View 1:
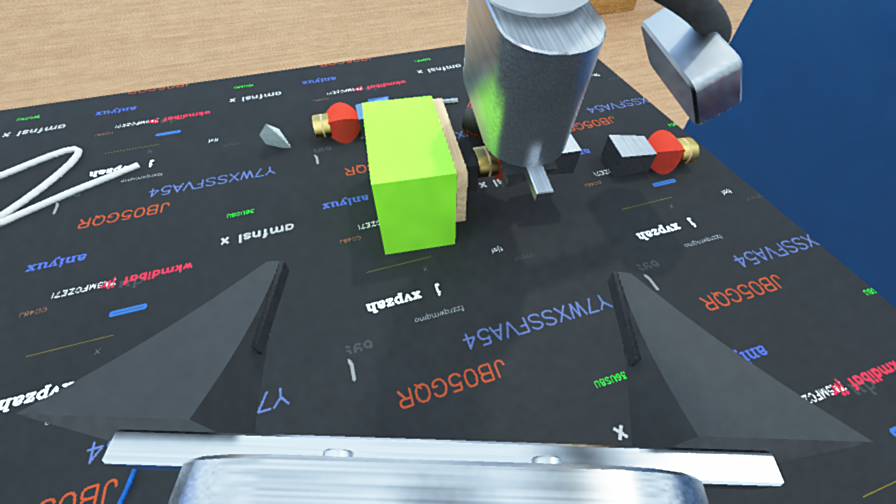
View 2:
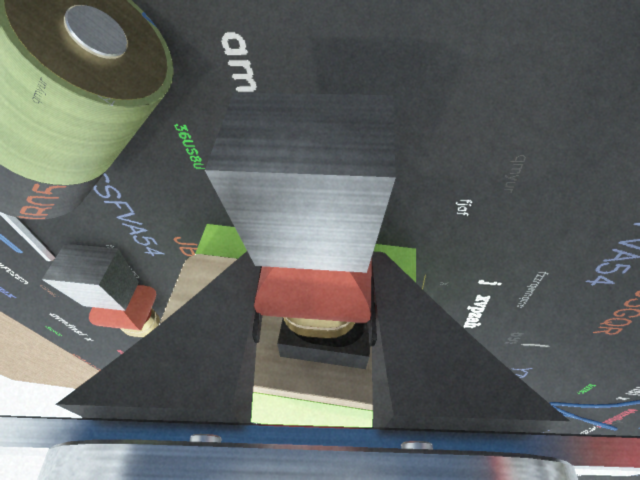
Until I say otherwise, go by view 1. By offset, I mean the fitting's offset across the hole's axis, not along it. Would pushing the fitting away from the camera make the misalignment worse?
Yes
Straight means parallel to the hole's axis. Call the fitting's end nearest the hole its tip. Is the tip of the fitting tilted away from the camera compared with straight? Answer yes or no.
no
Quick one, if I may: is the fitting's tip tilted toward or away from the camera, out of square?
Toward
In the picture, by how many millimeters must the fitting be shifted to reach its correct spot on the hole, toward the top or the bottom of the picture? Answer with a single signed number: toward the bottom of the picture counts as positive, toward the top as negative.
+1.3 mm
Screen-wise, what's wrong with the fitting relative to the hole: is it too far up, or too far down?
It's too far up on the screen.
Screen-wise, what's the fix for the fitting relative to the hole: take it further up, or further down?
Take it further down on the screen.
